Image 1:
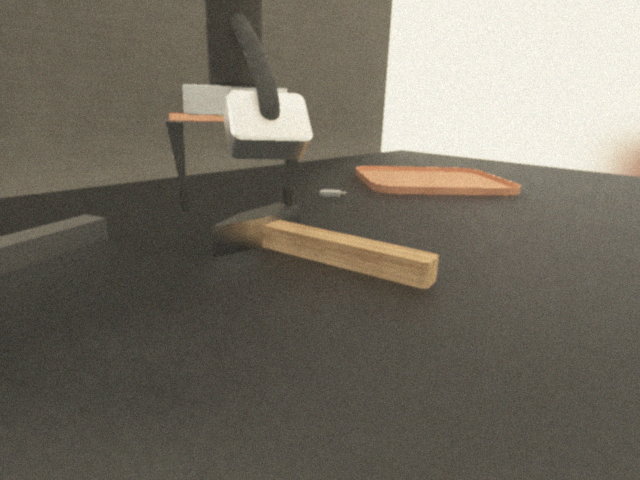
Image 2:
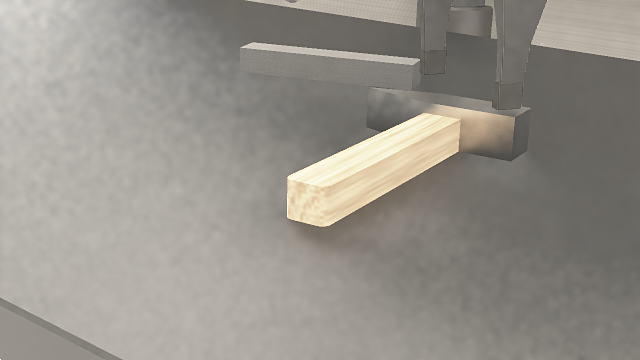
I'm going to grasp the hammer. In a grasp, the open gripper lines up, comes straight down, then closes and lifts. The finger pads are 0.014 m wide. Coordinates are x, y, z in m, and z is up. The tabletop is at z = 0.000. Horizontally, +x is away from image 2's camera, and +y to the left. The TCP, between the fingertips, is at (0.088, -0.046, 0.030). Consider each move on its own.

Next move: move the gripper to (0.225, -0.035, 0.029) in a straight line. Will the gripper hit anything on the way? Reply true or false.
false

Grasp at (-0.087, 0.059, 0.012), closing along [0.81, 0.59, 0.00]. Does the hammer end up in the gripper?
No

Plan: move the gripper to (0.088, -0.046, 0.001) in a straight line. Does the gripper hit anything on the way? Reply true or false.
true
